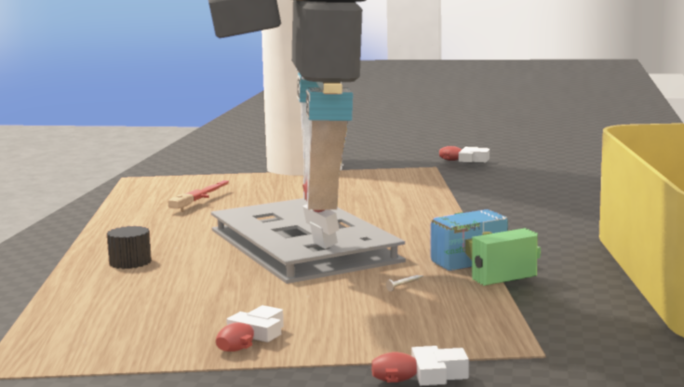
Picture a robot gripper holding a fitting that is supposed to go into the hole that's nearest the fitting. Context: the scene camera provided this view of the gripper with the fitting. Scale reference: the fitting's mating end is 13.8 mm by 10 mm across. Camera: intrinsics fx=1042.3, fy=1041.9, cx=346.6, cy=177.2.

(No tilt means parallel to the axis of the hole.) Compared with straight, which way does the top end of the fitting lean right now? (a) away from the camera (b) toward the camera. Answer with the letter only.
b
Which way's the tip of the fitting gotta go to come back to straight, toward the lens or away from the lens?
Toward
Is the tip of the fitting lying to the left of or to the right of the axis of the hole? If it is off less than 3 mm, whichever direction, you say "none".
right
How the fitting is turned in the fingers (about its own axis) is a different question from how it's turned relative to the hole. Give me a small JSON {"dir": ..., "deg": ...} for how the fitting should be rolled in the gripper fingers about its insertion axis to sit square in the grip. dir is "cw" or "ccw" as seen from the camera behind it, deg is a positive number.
{"dir": "cw", "deg": 26}
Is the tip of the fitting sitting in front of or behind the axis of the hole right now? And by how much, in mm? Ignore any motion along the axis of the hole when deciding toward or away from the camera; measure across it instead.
behind, 3 mm
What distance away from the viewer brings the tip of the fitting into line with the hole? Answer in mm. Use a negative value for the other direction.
-3
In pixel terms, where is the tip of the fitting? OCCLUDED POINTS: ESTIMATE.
(325, 242)
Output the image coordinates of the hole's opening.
(317, 247)
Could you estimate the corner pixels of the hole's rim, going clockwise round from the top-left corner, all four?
(303, 245), (320, 242), (330, 248), (314, 251)
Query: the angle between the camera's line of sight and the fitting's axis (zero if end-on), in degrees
63°
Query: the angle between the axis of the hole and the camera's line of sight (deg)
73°
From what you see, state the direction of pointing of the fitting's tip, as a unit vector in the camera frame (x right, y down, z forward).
[0.16, 0.90, 0.40]
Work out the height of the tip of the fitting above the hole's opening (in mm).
2 mm
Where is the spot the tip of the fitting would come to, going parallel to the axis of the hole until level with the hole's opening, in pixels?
(325, 245)
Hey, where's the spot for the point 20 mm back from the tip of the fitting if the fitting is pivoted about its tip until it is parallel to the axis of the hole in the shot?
(324, 213)
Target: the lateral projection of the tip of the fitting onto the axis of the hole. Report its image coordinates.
(317, 244)
